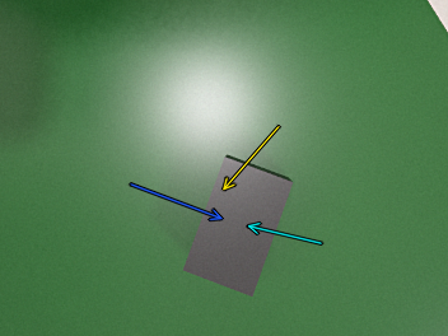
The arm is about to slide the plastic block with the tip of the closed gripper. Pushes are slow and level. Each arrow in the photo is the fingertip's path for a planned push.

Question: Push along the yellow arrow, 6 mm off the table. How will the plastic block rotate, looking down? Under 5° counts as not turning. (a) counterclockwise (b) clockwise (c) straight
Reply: a
